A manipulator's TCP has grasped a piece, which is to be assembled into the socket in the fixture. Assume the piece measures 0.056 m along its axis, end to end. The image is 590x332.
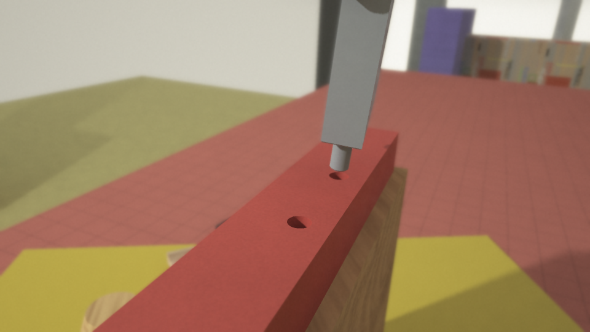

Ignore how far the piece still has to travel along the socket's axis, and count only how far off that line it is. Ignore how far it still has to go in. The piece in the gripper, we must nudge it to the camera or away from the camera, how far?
To the camera, 21.3 mm.
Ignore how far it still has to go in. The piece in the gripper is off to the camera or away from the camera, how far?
Away from the camera, 21.3 mm.
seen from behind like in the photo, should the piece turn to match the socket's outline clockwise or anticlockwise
clockwise
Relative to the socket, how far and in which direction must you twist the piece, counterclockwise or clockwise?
Twist it 9° clockwise.
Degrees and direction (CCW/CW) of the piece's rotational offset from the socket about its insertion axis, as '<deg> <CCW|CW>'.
9 CCW
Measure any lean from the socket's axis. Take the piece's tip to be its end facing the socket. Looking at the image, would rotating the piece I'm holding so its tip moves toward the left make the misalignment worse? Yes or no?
Yes
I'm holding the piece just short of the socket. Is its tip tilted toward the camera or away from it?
Away from the camera.
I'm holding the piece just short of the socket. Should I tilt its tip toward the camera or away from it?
Toward the camera.
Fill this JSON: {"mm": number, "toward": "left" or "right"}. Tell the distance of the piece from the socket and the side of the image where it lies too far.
{"mm": 6.1, "toward": "right"}
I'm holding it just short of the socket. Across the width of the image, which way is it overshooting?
To the right.
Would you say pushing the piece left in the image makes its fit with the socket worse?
No
